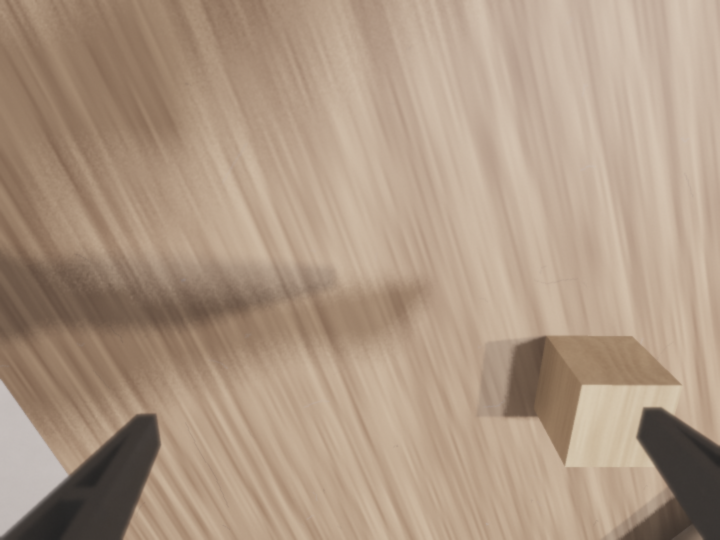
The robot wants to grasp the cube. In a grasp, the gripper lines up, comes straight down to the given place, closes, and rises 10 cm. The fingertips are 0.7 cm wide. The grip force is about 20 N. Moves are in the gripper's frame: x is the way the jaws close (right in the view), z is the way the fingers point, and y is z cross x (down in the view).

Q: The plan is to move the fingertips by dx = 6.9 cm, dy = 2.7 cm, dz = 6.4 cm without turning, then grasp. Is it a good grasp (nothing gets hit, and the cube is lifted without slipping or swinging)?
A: Yes.

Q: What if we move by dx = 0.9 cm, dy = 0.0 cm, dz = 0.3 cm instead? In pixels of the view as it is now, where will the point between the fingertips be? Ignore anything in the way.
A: (448, 415)

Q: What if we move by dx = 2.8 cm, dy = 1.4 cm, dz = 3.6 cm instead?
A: (496, 378)

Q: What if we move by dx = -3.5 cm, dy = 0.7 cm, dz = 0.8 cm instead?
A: (217, 430)
